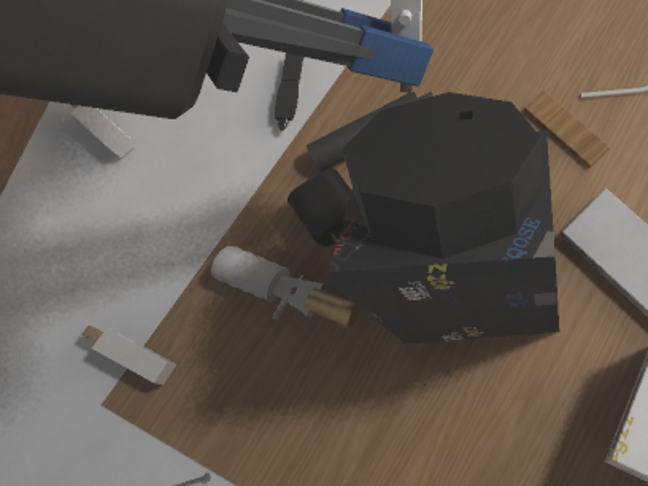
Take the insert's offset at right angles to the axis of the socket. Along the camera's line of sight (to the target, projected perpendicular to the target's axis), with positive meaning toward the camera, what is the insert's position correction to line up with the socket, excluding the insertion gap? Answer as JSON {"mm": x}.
{"mm": 22.1}
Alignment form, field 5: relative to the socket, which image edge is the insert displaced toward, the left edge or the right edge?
Left edge
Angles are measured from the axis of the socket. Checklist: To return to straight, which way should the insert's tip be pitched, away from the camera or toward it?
The tip should be pitched 3° toward the camera.
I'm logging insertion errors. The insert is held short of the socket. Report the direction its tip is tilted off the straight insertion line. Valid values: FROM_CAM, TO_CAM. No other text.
FROM_CAM
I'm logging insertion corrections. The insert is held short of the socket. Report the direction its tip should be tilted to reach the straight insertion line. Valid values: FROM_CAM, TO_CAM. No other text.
TO_CAM
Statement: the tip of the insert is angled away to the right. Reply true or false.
false
